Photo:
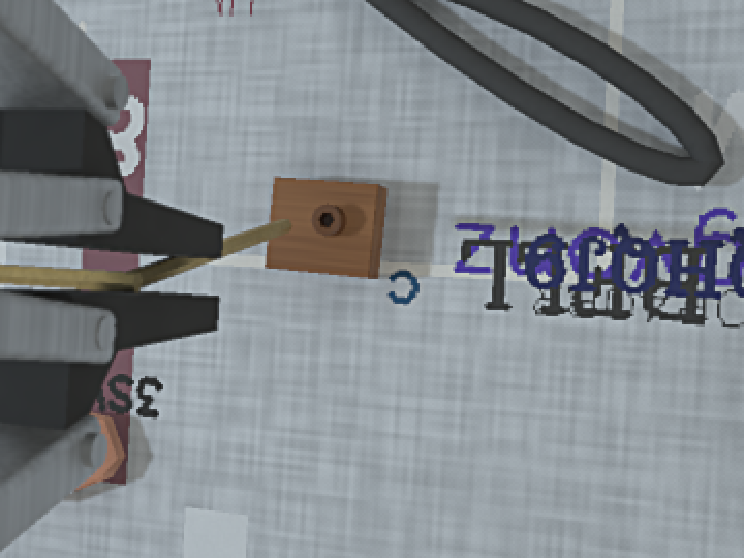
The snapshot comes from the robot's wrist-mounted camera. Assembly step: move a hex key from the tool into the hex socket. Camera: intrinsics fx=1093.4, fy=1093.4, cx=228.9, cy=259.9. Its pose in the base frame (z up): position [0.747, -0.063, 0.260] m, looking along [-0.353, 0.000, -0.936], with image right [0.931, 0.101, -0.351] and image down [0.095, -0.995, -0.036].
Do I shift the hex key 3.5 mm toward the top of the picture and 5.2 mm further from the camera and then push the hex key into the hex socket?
No. That move goes the wrong way. Tilt the hex key's back end 10° toward the top of the picture, pivoting on its tip. Roll it 3° clockwise, as seen from its back end. Shift the hex key 3.5 mm toward the top of the picture and 5.2 mm nearer to the camera. Then slide it straight in.

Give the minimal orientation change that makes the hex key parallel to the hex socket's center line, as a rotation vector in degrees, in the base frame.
[-10, 0, 0]

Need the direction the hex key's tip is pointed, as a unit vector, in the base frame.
[-0.01, 0.18, -0.98]

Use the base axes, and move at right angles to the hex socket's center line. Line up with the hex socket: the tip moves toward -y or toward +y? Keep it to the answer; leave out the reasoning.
+y

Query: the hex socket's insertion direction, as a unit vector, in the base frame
[0.00, 0.00, -1.00]
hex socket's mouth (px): (326, 219)
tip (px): (285, 225)
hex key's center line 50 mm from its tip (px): (200, 256)
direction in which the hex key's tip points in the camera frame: [0.36, -0.14, 0.92]
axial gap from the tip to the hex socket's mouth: 12.7 mm
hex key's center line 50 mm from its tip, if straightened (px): (201, 207)
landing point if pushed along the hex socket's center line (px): (301, 229)
